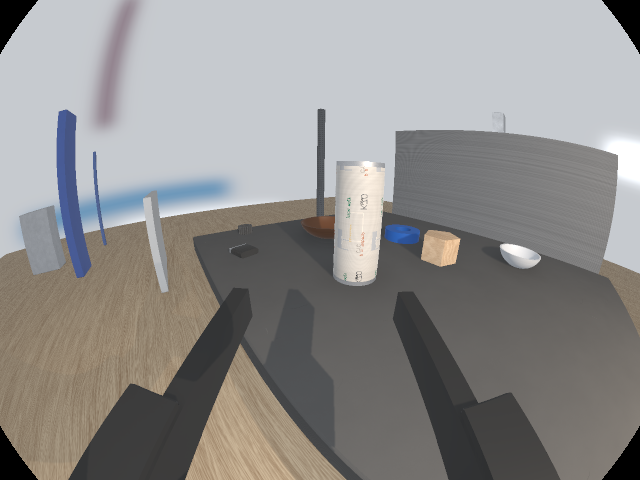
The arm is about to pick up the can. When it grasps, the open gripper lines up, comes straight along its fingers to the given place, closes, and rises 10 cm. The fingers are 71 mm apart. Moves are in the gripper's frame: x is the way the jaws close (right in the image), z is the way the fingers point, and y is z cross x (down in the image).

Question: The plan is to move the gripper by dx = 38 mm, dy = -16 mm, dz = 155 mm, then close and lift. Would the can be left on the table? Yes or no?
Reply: No
